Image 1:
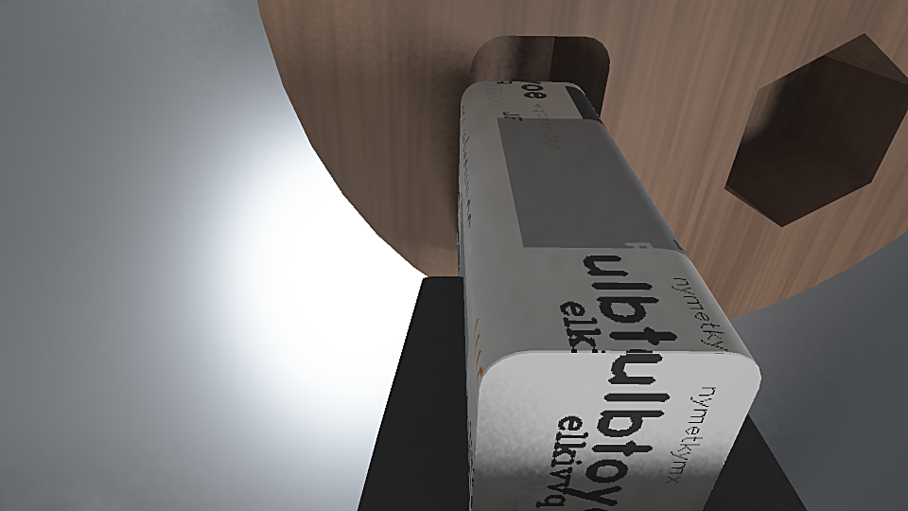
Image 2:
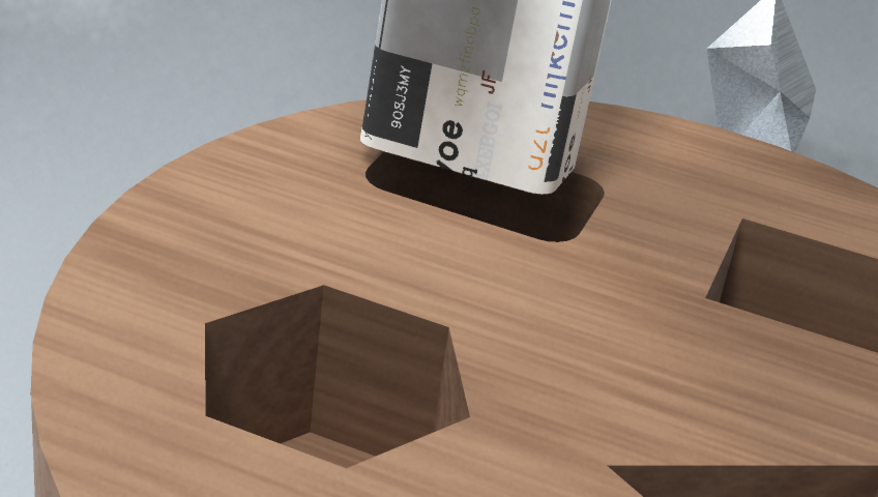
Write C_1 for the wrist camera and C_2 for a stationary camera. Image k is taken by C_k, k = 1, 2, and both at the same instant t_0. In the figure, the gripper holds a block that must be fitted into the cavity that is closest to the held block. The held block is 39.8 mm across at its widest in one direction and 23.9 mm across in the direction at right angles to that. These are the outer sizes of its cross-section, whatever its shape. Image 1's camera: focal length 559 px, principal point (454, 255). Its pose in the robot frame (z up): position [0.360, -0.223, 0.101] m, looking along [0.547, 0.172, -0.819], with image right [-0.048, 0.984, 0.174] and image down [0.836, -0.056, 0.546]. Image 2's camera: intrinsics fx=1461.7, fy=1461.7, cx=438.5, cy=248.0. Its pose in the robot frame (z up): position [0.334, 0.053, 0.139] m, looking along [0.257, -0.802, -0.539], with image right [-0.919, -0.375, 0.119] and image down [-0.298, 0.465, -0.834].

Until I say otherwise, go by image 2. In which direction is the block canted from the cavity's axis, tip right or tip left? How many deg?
Left, 2 degrees
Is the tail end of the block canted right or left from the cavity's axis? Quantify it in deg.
Right, 2 degrees
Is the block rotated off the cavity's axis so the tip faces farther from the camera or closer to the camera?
Closer
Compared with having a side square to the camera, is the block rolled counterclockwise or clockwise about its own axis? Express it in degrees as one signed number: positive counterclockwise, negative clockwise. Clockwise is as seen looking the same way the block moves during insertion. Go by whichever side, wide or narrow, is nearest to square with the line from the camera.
-14
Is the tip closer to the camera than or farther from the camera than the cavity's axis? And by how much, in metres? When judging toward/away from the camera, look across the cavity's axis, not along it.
Farther, 0.0049 m
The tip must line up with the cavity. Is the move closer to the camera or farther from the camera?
Closer
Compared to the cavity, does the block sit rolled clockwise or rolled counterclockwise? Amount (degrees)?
Counterclockwise, 2 degrees
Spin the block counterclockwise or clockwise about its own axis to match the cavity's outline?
Clockwise
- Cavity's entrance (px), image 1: (531, 146)
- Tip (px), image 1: (516, 177)
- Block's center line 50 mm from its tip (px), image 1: (555, 344)
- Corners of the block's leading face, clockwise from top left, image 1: (461, 80), (588, 82), (562, 257), (456, 256)
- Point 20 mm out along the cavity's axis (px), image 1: (563, 189)
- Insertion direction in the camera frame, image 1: [-0.17, -0.55, 0.82]
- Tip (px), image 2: (468, 153)
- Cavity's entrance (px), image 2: (485, 182)
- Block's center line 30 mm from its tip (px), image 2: (496, 5)
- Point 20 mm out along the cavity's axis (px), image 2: (500, 91)
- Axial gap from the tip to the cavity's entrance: 0.0033 m
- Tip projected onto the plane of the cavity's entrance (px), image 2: (466, 167)
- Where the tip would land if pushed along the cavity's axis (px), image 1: (512, 171)
